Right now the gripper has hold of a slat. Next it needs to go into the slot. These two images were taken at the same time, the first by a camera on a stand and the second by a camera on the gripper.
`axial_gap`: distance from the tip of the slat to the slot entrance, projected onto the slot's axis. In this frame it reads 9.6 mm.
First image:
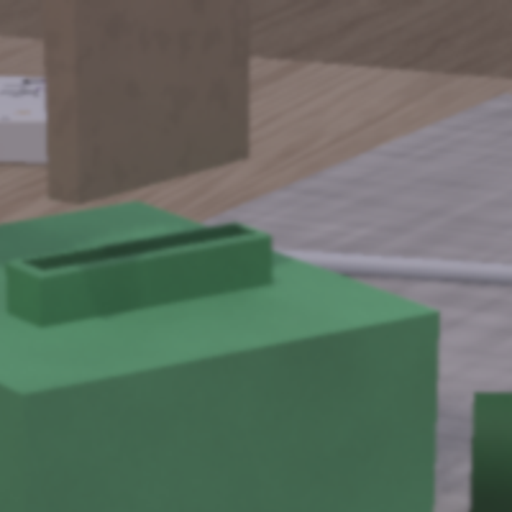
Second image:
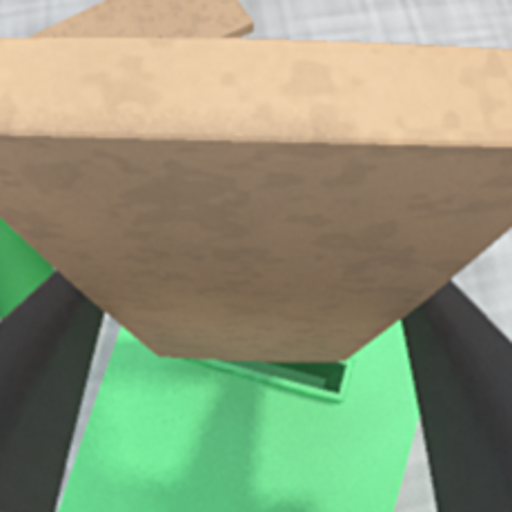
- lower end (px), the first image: [150, 178]
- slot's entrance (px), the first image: [140, 246]
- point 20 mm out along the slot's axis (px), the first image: [138, 105]
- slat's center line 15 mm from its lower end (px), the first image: [149, 70]
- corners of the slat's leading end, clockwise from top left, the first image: [47, 199], [218, 153], [249, 158], [78, 205]
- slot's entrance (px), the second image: [258, 356]
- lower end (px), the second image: [252, 346]
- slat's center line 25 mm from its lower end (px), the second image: [252, 326]
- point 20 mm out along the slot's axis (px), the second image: [259, 343]
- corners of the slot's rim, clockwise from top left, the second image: [179, 316], [347, 364], [339, 394], [169, 345]
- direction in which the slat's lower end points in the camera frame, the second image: [0.01, 0.44, 0.90]
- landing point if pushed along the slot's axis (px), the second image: [251, 351]
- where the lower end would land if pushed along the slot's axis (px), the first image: [151, 245]
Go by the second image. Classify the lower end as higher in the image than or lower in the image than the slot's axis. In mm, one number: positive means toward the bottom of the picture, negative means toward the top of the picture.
-1
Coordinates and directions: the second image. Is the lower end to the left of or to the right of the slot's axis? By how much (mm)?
1 mm left
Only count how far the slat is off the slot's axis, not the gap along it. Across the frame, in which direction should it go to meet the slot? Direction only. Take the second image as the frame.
right
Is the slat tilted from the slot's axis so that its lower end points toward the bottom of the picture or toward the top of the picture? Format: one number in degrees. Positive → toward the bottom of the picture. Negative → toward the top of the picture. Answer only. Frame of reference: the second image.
0
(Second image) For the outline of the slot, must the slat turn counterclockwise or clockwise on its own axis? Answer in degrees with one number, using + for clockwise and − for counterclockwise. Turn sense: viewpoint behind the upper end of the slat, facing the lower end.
+15
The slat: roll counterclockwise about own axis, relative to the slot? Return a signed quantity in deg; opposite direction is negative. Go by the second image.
+15
